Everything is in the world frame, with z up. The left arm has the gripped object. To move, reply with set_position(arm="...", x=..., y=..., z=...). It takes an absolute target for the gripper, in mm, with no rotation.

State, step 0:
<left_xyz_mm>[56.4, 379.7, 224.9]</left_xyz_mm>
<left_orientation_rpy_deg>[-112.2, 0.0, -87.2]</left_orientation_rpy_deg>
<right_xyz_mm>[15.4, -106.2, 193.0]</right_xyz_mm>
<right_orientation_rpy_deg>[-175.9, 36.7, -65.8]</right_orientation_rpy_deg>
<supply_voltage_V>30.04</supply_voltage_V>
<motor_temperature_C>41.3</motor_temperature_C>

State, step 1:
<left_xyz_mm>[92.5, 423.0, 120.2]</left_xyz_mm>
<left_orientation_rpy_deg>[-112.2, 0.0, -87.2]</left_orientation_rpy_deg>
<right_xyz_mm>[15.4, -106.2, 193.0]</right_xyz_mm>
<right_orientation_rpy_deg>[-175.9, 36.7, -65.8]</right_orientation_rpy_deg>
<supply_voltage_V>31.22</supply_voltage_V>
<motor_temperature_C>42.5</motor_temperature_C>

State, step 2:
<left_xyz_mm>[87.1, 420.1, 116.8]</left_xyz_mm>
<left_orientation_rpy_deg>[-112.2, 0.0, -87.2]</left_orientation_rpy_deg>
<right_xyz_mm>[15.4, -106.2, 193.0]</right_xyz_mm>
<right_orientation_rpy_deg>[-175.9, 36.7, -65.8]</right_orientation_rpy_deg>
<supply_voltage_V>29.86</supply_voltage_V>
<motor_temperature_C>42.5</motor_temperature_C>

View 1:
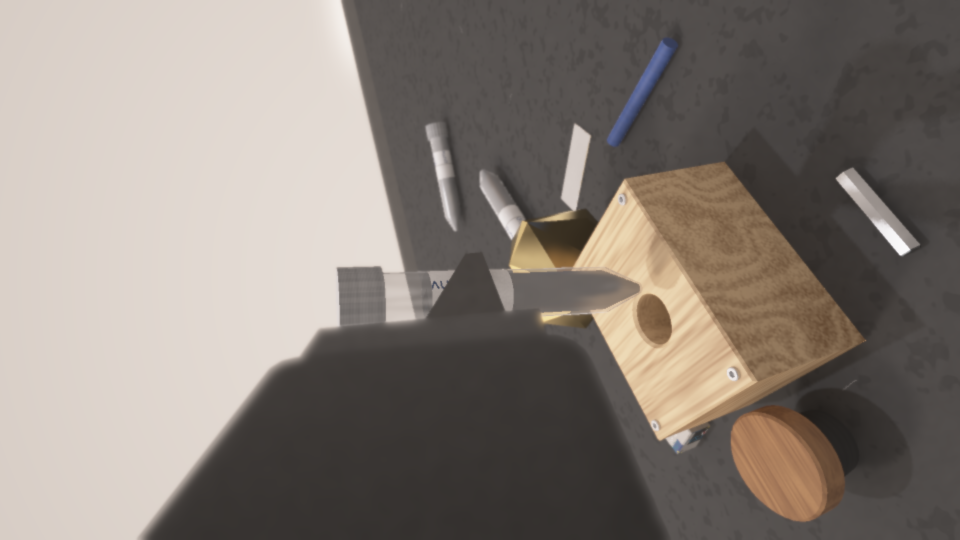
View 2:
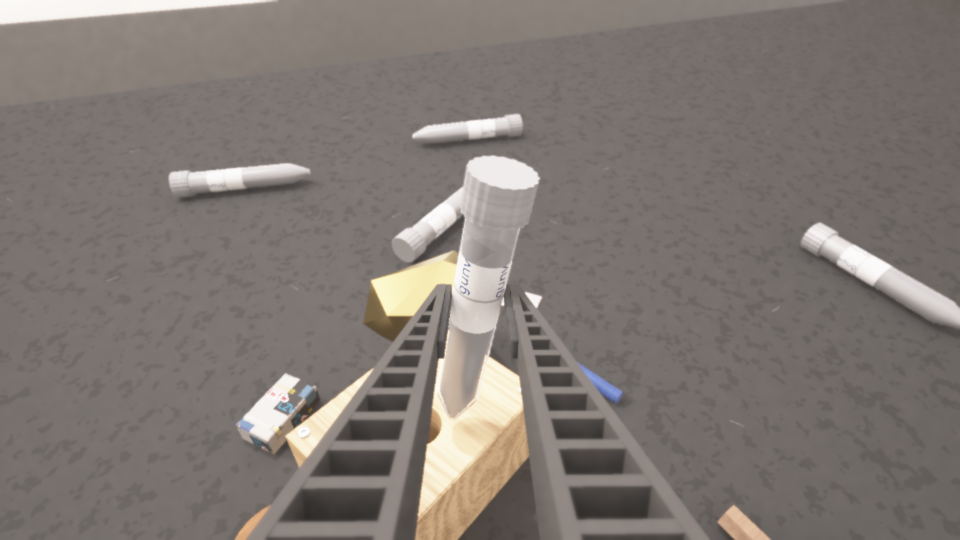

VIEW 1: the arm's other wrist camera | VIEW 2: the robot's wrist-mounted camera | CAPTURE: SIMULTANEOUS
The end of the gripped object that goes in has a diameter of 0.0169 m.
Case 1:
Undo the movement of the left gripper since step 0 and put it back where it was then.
set_position(arm="left", x=56.4, y=379.7, z=224.9)
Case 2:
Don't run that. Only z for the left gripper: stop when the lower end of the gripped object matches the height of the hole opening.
set_position(arm="left", x=87.1, y=420.1, z=110.3)
